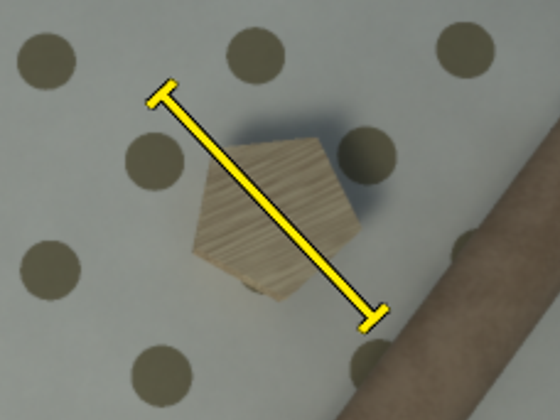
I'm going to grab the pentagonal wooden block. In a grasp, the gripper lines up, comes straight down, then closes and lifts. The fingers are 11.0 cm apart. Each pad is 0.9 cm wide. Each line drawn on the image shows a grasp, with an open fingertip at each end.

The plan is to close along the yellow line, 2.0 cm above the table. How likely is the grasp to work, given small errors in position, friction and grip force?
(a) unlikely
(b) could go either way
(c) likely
a
